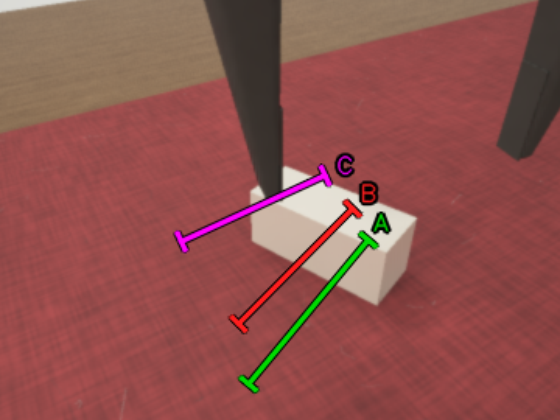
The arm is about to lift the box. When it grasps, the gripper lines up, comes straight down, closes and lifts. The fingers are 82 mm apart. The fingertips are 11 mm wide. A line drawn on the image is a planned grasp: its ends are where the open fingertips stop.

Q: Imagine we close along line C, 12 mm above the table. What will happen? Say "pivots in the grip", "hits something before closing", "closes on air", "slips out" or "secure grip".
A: slips out
